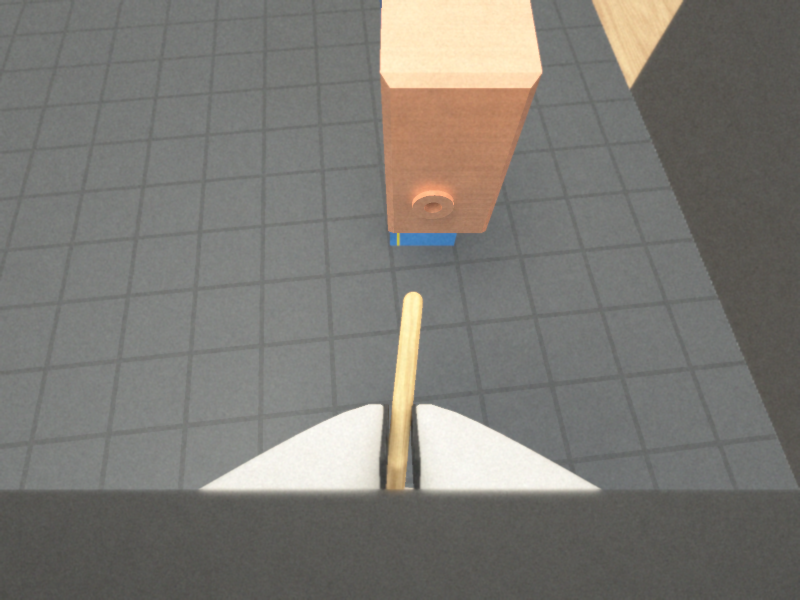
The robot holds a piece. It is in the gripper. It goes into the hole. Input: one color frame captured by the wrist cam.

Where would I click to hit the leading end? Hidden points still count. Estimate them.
(414, 292)
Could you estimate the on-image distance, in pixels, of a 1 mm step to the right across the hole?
3.5
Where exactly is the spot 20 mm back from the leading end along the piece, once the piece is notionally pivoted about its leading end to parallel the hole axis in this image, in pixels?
(415, 374)
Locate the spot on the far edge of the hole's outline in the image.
(432, 212)
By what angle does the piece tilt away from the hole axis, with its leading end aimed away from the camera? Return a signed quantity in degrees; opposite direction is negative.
-10.0
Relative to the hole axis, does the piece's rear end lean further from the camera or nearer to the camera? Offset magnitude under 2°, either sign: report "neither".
further
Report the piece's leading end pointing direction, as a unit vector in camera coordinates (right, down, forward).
[0.11, -0.97, 0.20]
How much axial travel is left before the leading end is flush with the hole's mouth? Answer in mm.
30.7 mm
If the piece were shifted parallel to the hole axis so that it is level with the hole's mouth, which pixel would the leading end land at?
(412, 187)
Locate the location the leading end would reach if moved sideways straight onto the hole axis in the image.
(436, 306)
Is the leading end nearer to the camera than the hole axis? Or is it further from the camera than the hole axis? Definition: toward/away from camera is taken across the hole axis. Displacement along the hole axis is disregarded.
nearer
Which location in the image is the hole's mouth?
(433, 207)
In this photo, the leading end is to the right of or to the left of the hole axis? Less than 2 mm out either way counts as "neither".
left
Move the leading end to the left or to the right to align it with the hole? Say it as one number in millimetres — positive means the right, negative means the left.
5.6
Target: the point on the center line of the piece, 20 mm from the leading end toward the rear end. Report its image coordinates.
(405, 375)
